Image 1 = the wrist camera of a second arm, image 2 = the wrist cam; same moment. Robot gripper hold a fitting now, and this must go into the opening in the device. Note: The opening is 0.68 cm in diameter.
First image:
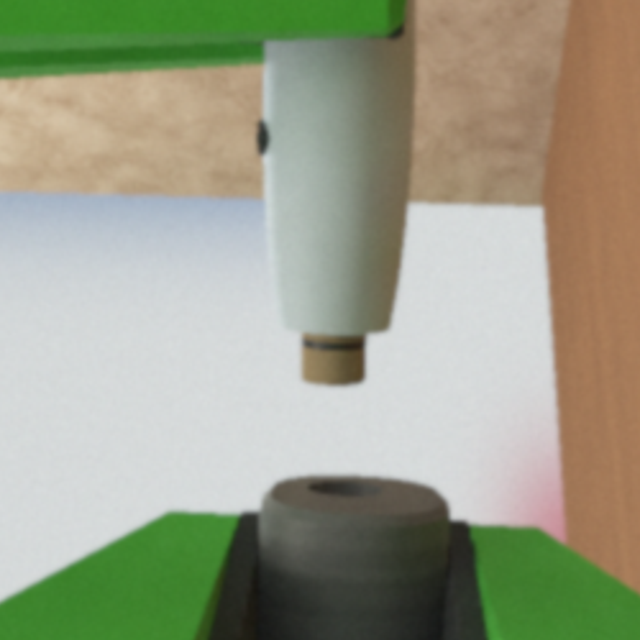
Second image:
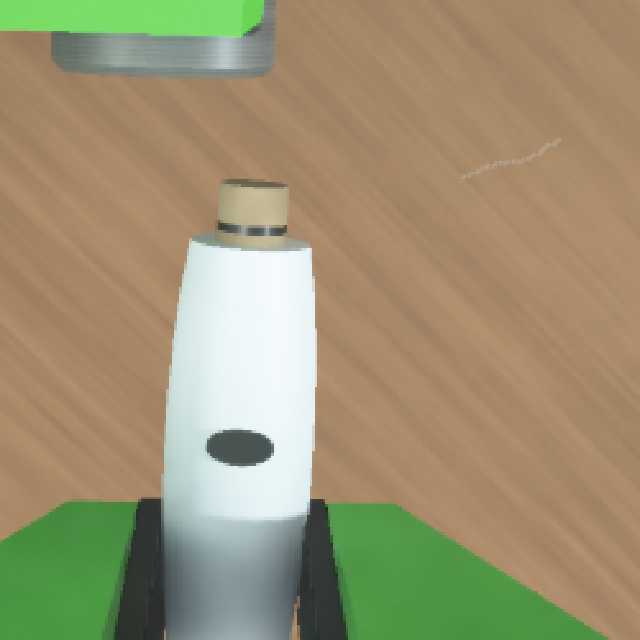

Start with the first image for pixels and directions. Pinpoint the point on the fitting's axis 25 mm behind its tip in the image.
[339, 101]

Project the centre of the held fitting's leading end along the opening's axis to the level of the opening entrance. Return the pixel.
[329, 475]

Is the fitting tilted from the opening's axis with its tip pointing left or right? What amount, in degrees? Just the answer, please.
right, 0.9°

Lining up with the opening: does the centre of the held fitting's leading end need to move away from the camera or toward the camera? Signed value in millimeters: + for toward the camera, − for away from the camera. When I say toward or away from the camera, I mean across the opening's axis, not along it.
5.7

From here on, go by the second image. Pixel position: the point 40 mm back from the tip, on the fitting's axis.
[229, 618]

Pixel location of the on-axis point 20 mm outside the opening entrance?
[187, 305]

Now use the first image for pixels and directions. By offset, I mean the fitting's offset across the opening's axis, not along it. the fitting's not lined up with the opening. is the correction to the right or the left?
to the right

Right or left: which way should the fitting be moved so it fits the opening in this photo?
right

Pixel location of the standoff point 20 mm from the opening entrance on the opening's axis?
[354, 264]

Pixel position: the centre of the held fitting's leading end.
[332, 380]

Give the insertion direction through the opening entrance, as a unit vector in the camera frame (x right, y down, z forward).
[-0.06, 0.98, 0.21]

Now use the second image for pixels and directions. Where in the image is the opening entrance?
[187, 73]

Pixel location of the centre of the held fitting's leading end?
[254, 183]

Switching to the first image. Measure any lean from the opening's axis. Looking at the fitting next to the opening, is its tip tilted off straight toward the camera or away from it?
Its tip is tilted off away from the camera.

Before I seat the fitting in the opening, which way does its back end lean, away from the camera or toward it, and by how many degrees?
Toward the camera, by 2.6 degrees.

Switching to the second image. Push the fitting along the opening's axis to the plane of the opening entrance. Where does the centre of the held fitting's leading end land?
[255, 76]

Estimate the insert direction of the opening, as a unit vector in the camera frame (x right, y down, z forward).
[0.03, -0.95, -0.29]

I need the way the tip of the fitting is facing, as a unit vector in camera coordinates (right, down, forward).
[0.08, -0.96, -0.28]

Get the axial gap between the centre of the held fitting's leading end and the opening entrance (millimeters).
8.9 mm

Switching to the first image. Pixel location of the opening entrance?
[345, 488]

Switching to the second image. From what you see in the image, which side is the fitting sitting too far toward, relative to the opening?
The right
